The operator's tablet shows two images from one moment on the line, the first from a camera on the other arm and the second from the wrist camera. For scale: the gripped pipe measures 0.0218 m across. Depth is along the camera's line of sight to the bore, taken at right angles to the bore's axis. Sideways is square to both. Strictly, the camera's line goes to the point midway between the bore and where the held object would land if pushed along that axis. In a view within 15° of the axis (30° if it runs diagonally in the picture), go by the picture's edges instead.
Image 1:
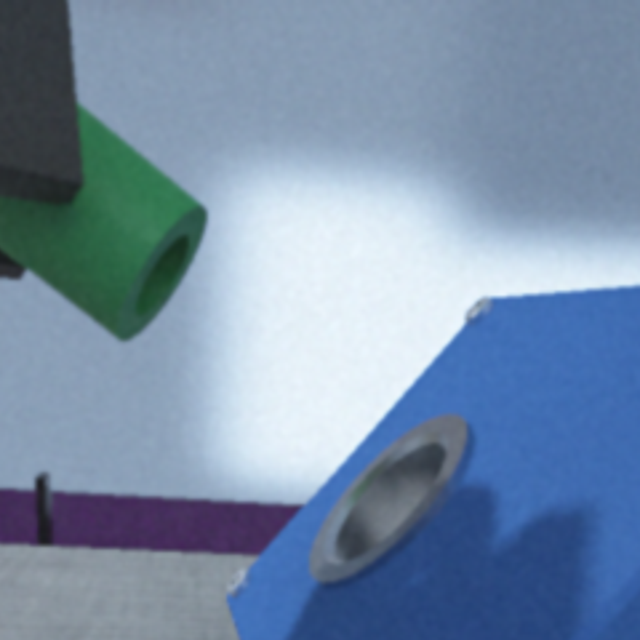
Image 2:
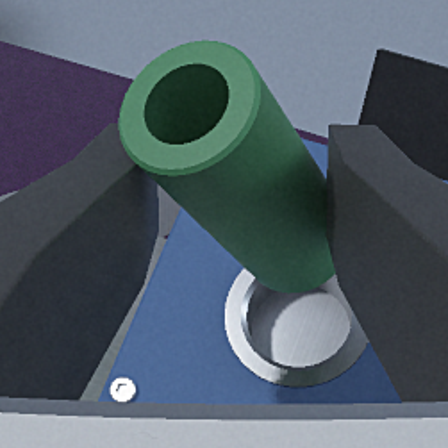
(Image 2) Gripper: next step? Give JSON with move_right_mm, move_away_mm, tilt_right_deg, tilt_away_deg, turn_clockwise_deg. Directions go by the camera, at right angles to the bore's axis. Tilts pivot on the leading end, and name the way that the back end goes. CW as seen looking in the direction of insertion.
{"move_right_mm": -1.1, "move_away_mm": -0.5, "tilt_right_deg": 15, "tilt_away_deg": -2, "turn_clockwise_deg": 0}
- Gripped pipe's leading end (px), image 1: [162, 276]
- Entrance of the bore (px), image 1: [382, 496]
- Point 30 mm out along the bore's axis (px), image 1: [248, 368]
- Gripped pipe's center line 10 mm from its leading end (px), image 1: [103, 229]
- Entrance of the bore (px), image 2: [298, 313]
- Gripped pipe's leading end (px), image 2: [296, 238]
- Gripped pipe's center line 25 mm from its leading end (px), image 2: [252, 184]
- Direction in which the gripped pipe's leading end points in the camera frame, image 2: [0.33, 0.41, 0.85]
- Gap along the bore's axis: 47 mm
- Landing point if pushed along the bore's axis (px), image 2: [303, 311]
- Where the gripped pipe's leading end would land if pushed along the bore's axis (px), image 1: [387, 493]
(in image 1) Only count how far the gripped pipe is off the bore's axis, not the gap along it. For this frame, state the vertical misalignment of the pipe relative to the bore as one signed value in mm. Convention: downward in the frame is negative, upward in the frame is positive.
+1 mm
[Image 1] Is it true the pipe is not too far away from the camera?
Yes
